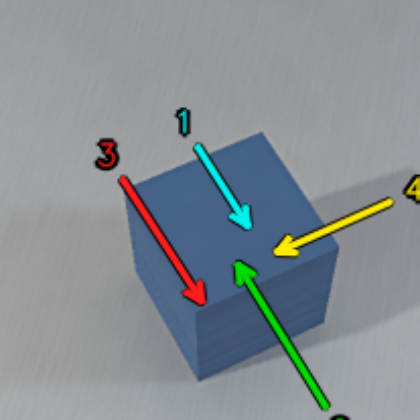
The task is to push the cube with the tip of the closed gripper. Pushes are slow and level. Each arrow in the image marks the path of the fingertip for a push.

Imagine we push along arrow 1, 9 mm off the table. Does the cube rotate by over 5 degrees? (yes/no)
yes

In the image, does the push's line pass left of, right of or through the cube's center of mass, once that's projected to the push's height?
Right of it

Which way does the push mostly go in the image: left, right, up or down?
down

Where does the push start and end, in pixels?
From (197, 147) to (247, 225)
